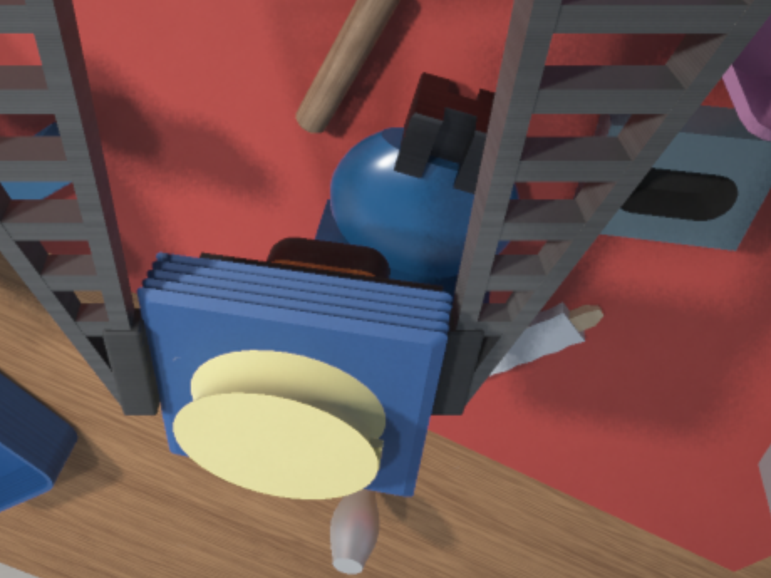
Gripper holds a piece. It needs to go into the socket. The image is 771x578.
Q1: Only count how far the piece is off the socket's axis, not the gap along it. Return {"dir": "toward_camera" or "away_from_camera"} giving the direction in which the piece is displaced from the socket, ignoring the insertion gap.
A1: {"dir": "toward_camera"}

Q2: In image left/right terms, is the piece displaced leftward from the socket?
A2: Yes

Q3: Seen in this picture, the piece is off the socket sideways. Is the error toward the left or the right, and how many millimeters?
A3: Toward the left, 83.8 mm
